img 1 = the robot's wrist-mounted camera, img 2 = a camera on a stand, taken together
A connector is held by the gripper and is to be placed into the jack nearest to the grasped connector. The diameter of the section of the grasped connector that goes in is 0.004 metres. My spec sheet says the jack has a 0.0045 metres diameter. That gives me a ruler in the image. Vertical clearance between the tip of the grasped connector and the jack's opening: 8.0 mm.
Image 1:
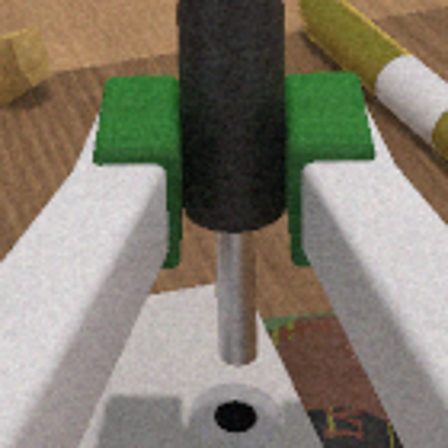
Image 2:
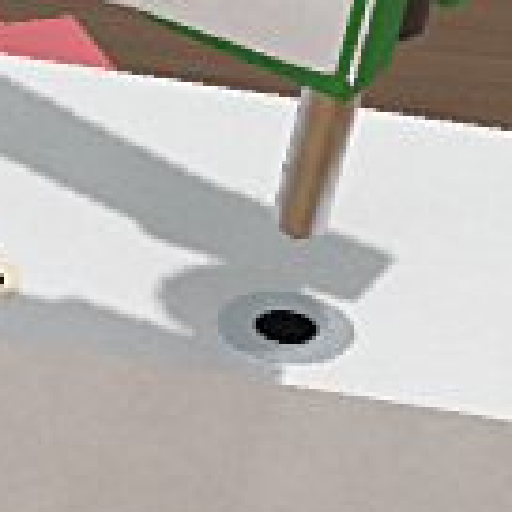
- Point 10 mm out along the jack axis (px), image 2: (299, 203)
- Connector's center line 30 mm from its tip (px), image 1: (232, 95)
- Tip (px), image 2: (297, 228)
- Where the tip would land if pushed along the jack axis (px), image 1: (235, 416)
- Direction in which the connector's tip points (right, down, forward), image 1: [0.03, 0.94, 0.33]
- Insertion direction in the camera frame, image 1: [-0.01, 0.90, 0.43]
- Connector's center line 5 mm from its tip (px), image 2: (312, 167)
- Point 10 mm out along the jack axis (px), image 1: (238, 343)
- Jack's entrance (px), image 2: (286, 327)
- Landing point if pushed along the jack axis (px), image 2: (286, 327)
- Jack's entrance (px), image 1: (235, 416)
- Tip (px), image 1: (237, 358)
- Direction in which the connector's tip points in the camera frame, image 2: [-0.18, 0.90, 0.40]

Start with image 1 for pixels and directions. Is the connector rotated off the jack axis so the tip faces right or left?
Right

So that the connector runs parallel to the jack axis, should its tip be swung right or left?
Left
